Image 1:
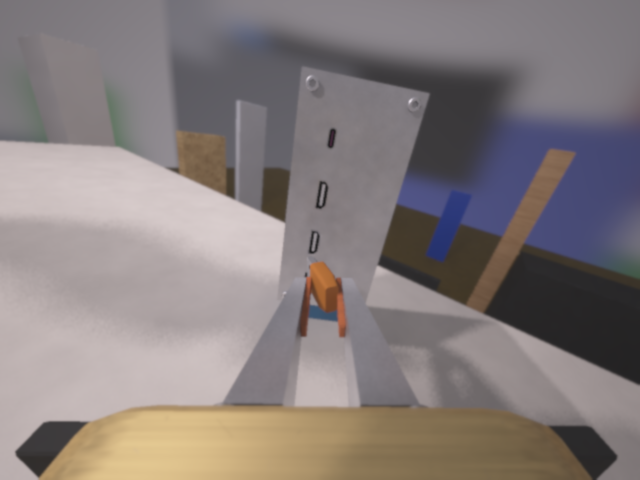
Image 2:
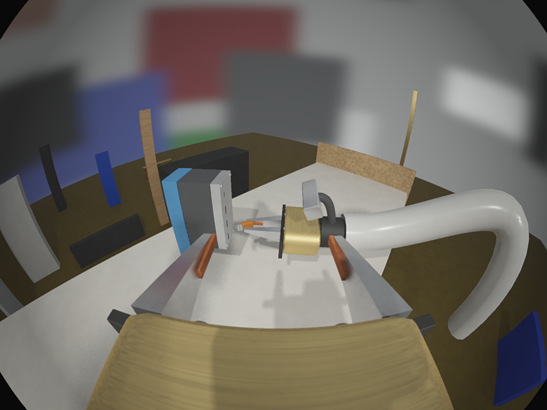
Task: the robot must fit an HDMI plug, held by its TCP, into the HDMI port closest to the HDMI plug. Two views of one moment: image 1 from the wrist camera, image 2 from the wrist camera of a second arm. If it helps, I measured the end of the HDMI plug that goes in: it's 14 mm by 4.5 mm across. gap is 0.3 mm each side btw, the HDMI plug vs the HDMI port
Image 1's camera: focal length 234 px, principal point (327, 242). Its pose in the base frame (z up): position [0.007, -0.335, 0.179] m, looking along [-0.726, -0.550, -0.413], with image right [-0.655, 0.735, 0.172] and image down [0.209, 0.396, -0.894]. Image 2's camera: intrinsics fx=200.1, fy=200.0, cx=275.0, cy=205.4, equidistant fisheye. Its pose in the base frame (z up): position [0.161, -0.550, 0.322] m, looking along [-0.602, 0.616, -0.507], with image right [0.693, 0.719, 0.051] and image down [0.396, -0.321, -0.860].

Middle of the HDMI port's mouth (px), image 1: (314, 242)
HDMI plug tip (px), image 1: (311, 268)
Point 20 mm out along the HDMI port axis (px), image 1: (312, 260)
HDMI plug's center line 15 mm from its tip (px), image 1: (321, 283)
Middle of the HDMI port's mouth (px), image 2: (226, 223)
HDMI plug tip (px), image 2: (237, 227)
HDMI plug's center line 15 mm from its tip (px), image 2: (245, 225)
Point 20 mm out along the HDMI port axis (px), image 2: (238, 224)
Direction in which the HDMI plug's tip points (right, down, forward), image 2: [-0.96, 0.16, -0.23]
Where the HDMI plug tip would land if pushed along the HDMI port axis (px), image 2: (227, 226)
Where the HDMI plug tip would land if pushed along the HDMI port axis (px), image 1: (313, 252)
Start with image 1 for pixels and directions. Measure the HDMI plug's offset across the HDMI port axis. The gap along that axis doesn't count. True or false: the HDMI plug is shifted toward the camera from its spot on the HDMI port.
False
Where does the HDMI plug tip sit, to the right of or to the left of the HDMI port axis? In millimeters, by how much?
0.0 mm
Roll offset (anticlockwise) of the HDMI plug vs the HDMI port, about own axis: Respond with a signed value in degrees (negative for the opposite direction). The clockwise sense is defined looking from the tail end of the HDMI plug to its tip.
9
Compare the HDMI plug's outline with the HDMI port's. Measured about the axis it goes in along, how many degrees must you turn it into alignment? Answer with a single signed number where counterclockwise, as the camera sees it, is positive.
-9 degrees
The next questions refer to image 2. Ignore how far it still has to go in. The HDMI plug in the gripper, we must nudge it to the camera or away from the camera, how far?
To the camera, 3.8 mm.
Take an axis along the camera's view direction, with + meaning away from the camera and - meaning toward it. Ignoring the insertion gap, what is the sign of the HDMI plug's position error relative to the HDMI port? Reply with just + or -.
+
